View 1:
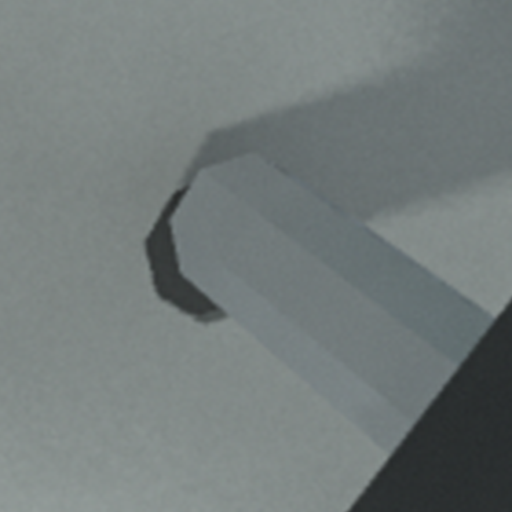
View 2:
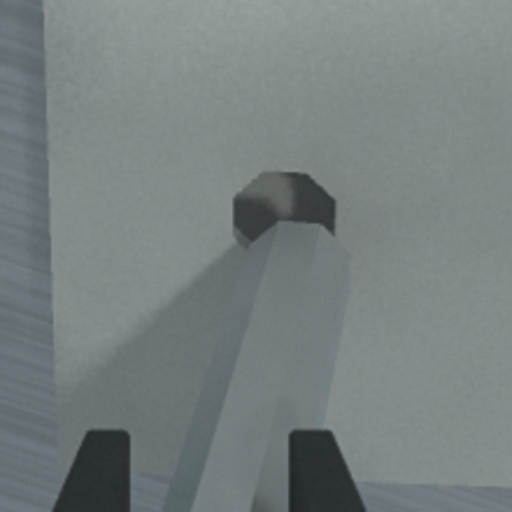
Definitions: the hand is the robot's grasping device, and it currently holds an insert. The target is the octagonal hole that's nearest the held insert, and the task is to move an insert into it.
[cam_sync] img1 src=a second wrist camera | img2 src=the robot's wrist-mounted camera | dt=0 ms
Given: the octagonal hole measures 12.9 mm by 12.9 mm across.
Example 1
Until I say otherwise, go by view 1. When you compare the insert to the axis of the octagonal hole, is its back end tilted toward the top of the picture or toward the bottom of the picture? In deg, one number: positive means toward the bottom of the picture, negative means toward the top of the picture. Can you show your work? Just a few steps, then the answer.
Tip at [239, 224]
30 mm back along its center line: [395, 348]
If it were straight, that would be at [364, 314]
The difference has a component of 36.9 px toward the bottom of the picture
At about 12.56 px/mm, that's 36.9 / 12.56 = 2.9 mm
Its back end leans asin(2.9 / 30) = 6° that way, so its tip points toward the top of the picture
Answer: 6
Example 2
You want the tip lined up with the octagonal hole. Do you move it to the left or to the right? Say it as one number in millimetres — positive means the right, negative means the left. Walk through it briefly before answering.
Tip at [239, 224], octagonal hole at [217, 250]
Gap along the axis ≈ 6.2 mm
Pushed straight in, it lands at [217, 209]
Its miss has a component of 0.7 px to the left
Scale that way ≈ 10.45 px/mm
Offset = 0.7 / 10.45 = 0.1 mm
Answer: 0.1
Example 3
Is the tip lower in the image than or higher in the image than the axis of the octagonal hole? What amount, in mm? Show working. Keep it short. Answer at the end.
Tip at [239, 224], octagonal hole at [217, 250]
Gap along the axis ≈ 6.2 mm
Pushed straight in, it lands at [217, 209]
Its miss has a component of 41.0 px toward the top of the picture
Scale that way ≈ 10.73 px/mm
Offset = 41.0 / 10.73 = 3.8 mm
Answer: 3.8 mm higher
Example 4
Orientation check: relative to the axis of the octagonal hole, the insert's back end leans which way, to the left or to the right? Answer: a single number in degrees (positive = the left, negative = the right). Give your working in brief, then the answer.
Tip at [239, 224]
30 mm back along its center line: [395, 348]
If it were straight, that would be at [364, 314]
The difference has a component of 33.2 px to the right
At about 12.09 px/mm, that's 33.2 / 12.09 = 2.7 mm
Its back end leans asin(2.7 / 30) = 5° that way, so its tip points to the left
Answer: -5
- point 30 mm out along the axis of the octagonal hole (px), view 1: [335, 340]
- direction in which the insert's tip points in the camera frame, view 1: [-0.32, -0.20, 0.93]
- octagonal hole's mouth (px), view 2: [284, 219]
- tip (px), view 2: [299, 268]
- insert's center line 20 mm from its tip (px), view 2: [276, 357]
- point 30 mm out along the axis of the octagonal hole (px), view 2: [280, 359]
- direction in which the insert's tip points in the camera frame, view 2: [0.18, -0.25, 0.95]
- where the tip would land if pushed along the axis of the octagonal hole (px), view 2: [299, 242]
